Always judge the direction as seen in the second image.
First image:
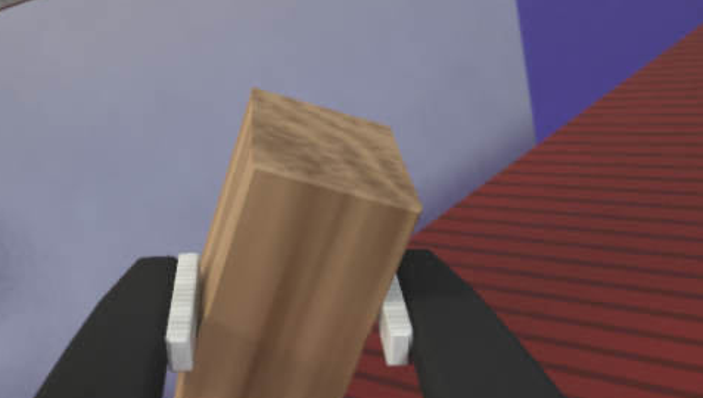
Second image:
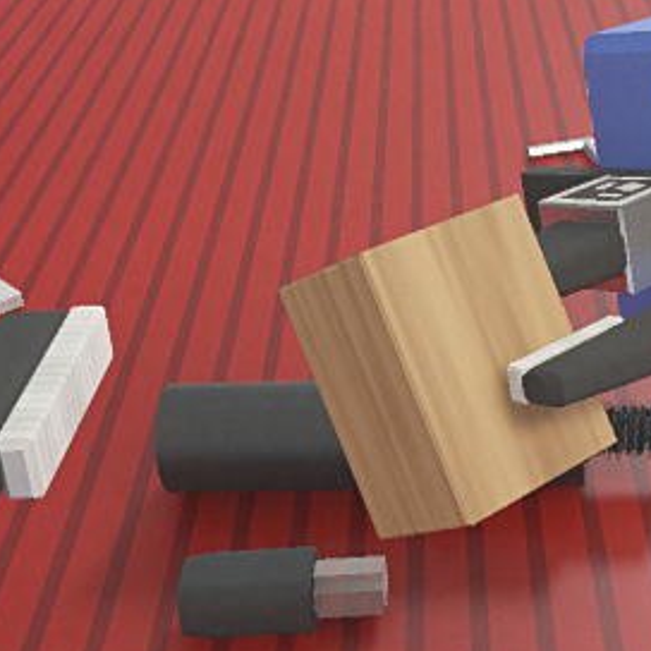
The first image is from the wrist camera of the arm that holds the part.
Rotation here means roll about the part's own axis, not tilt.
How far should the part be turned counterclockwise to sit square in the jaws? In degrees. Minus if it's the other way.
-18
